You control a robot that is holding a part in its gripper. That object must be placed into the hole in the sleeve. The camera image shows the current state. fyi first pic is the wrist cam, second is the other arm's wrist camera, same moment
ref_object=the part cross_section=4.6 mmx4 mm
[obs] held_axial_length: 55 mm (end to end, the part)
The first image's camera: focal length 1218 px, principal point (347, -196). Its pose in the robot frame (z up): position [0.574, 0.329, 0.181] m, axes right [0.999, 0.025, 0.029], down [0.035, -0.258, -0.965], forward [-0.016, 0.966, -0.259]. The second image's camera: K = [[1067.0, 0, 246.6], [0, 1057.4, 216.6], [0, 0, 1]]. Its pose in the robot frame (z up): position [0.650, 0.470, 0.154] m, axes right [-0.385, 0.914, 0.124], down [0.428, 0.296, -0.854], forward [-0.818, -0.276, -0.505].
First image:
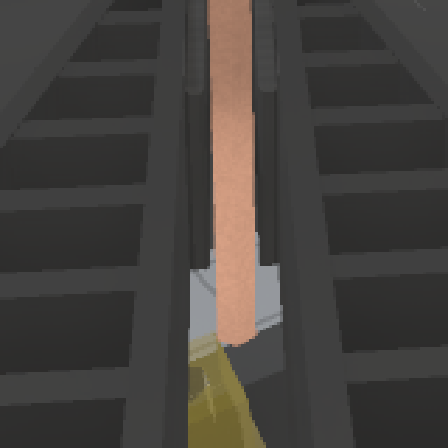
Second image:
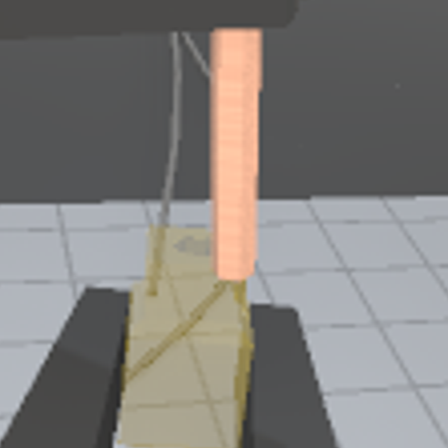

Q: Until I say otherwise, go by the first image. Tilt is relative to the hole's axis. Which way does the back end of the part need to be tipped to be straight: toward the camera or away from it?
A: The back end needs to be tipped away from the camera.
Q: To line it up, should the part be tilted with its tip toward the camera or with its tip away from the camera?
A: Tilt it 4.8° with its tip toward the camera.
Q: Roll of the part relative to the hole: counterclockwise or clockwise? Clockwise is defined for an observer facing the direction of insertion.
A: clockwise
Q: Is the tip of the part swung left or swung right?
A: It's swung left.
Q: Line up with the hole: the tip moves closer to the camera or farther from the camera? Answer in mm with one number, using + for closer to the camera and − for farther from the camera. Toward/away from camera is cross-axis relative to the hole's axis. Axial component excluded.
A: 4.9
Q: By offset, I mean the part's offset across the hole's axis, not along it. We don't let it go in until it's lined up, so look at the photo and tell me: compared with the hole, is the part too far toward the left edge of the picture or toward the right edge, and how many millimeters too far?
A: Toward the right edge, 6.1 mm
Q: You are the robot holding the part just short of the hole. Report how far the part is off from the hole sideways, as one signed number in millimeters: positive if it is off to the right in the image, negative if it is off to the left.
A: +6.1 mm
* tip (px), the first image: (236, 331)
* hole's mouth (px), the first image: (184, 382)
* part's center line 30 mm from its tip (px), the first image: (231, 95)
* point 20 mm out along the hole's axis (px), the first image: (155, 218)
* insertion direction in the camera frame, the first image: [0.10, 0.94, 0.32]
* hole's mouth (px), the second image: (196, 246)
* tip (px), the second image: (233, 272)
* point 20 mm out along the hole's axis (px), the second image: (215, 71)
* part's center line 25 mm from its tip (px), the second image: (236, 43)
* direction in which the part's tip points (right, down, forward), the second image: [-0.02, 0.89, 0.46]
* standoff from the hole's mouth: 0.4 mm
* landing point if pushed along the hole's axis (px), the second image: (232, 275)
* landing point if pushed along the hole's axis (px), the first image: (236, 334)
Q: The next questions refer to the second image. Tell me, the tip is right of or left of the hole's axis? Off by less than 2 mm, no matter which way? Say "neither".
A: right
